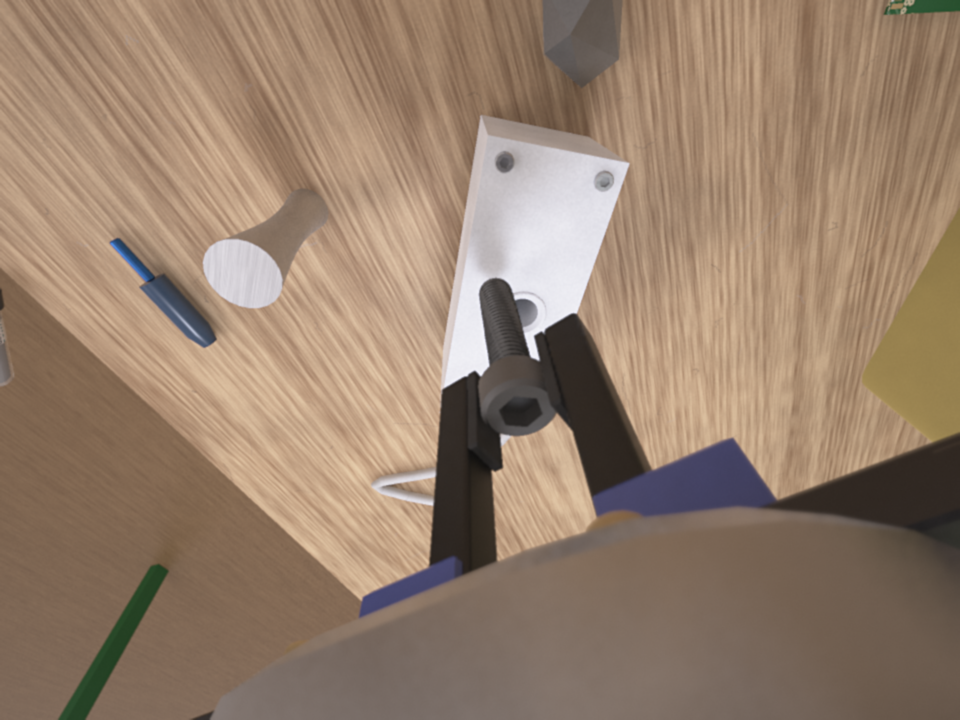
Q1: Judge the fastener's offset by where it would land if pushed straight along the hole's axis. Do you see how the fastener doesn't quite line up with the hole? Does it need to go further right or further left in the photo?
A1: It needs to go further right.

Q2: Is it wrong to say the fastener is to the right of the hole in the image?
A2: Yes

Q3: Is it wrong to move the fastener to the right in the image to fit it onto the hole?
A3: No

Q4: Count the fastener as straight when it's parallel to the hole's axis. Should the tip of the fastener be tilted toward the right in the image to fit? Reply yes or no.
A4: yes

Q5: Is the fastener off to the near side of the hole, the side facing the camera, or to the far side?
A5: near

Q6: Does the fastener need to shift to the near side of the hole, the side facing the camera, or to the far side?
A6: far
